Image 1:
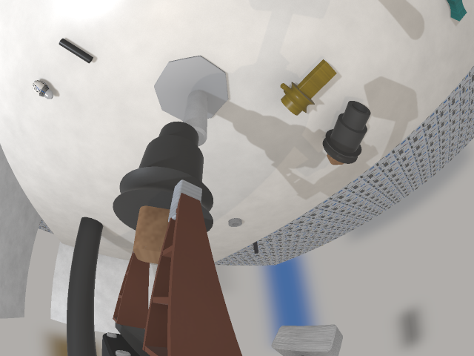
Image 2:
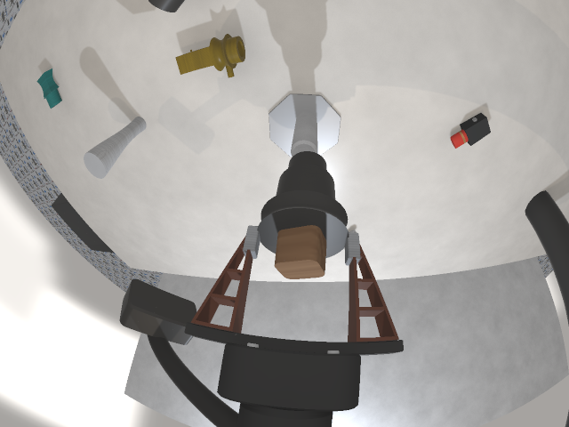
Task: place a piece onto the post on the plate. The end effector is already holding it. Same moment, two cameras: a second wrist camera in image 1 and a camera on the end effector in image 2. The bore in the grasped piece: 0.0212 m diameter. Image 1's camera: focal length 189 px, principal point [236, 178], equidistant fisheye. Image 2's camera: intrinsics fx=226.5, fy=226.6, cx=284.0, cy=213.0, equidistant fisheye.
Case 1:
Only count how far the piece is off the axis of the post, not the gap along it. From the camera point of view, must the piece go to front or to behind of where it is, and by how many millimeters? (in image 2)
To front, 10.4 mm
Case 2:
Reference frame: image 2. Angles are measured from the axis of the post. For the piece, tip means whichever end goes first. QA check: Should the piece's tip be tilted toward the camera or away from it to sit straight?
The tip should be tilted 3° away from the camera.
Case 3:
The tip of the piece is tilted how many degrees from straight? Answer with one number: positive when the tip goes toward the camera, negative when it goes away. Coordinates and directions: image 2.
+3°
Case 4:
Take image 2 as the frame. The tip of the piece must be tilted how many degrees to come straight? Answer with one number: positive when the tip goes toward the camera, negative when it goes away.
-3°
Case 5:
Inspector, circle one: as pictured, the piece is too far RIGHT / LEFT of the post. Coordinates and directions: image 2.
Right
